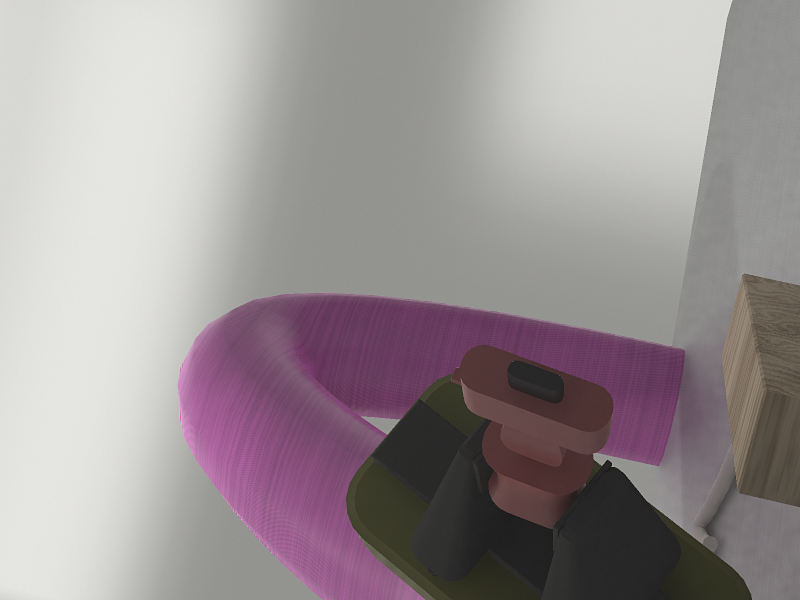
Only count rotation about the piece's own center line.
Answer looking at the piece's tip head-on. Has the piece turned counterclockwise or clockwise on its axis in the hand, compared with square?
Counterclockwise
